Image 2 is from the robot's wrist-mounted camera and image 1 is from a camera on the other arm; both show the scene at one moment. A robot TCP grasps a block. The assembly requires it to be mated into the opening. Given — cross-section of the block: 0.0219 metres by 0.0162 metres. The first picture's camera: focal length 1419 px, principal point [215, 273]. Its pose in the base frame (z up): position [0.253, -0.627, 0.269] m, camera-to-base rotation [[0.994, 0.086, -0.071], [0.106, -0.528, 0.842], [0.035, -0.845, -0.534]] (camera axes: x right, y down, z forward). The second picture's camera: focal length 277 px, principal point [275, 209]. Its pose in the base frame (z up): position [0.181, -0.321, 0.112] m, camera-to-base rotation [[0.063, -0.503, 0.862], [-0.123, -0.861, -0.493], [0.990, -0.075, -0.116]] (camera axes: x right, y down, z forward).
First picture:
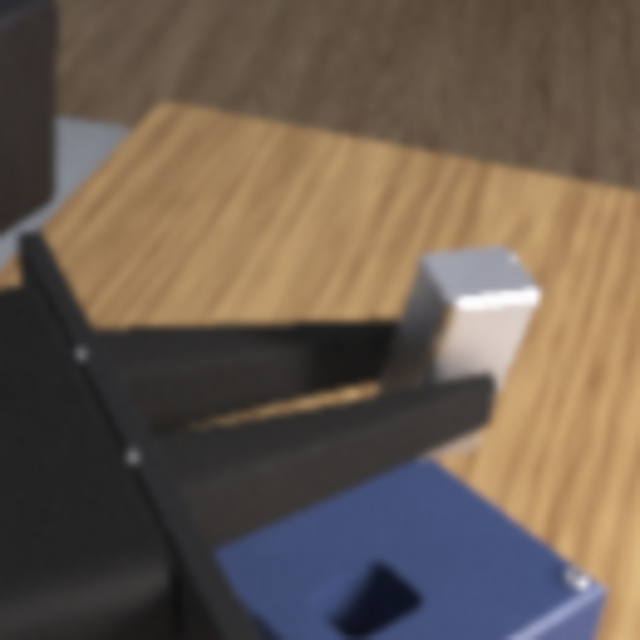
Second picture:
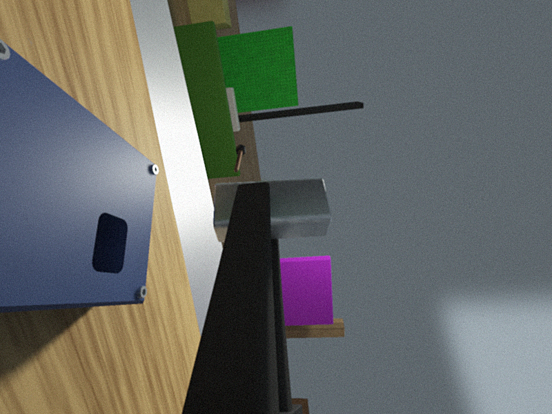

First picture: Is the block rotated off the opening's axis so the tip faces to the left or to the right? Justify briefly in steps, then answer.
Tip at [421, 432]
30 mm back along its center line: [458, 332]
If it were straight, that would be at [437, 319]
The difference has a component of 22.1 px to the right
At about 4.86 px/mm, that's 22.1 / 4.86 = 4.5 mm
Its rear end leans asin(4.5 / 30) = 9° that way, so its tip points to the left
Answer: Left

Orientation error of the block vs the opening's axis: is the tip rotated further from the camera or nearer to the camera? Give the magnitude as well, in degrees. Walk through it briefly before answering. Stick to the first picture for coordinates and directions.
Tip at [421, 432]
30 mm back along its center line: [458, 332]
If it were straight, that would be at [437, 319]
The difference has a component of 7.4 px nearer to the camera
At about 2.65 px/mm, that's 7.4 / 2.65 = 2.8 mm
Its rear end leans asin(2.8 / 30) = 5° that way, so its tip points further from the camera
Answer: 5° further

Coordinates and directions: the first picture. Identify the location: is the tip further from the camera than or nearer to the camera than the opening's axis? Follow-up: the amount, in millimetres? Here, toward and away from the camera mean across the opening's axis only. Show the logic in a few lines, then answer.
The first picture: tip at [421, 432], opening at [365, 600]
The second picture: tip at [216, 212], opening at [111, 243]
Let g be the gap along the axis, d the offset away from the first picture's camera, and s the offset to the right in the first picture
s ≈ 7.4 mm
In the first picture it looks 37.8 mm out along the axis: 0.71 g + 0.7 d - 0.01 s = 37.8
In the second picture it looks 38.3 mm out along the axis: 0.79 g - 0.3 d + 0.53 s = 38.3
Solving: g = 46.2 mm, d = 7.2 mm
Answer: 7.2 mm further

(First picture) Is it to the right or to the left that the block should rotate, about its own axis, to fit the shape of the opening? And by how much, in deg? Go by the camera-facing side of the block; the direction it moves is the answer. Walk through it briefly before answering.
Across its tip, its midline runs from [380, 438] to [461, 425]
Matched to the opening, that would run from [387, 447] to [454, 416]
So it's rolled about 16° to the left
Answer: 16° right

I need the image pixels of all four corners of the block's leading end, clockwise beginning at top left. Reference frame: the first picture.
[366, 414], [446, 402], [477, 449], [395, 463]

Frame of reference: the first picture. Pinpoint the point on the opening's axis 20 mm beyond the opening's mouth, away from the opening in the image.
[374, 536]

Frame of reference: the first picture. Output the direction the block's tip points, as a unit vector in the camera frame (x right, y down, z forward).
[-0.17, 0.76, 0.63]

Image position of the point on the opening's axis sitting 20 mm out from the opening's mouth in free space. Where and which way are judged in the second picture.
[155, 240]

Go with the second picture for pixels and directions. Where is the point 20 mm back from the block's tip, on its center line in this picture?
[264, 210]

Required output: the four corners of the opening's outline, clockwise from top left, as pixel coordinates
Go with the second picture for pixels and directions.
[99, 210], [128, 221], [122, 274], [90, 271]

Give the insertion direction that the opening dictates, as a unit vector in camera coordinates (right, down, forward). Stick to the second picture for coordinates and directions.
[-0.99, 0.08, 0.12]

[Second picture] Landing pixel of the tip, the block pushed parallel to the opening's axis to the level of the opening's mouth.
[115, 220]

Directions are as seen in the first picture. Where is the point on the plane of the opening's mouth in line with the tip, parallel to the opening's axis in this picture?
[399, 583]

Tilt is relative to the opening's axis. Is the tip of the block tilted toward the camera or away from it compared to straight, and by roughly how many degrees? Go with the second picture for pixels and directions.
Toward the camera, 10°

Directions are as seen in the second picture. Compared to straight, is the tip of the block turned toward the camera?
Yes
